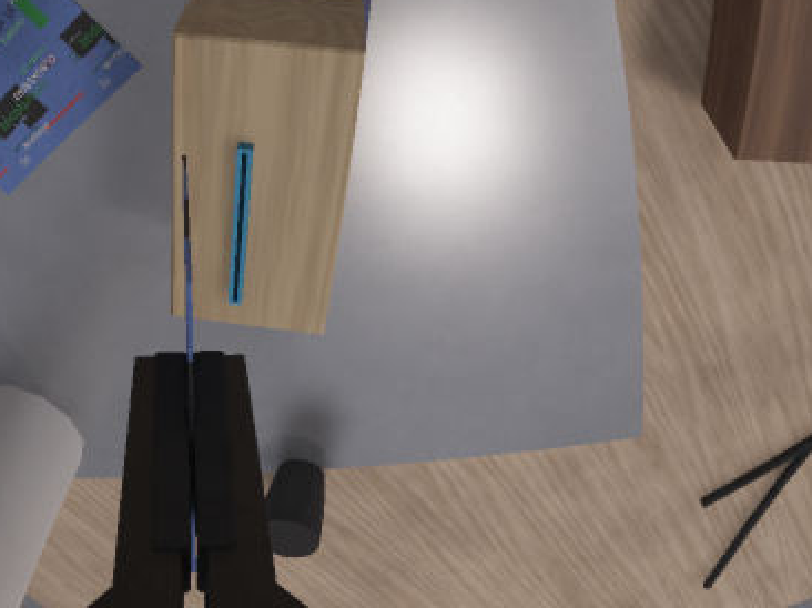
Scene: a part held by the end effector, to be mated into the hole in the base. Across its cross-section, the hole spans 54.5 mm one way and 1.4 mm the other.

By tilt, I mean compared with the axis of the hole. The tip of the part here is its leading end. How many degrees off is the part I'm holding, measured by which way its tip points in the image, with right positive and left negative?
-7°
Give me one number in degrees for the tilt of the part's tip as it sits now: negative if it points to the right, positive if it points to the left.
+7°
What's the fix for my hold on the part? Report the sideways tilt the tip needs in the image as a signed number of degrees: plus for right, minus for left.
7°
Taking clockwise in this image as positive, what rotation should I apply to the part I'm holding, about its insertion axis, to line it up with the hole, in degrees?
+4°
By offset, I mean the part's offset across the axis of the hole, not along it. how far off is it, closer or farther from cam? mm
closer, 14.0 mm
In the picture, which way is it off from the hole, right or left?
left
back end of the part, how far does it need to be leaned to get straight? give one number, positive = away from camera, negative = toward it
+21°
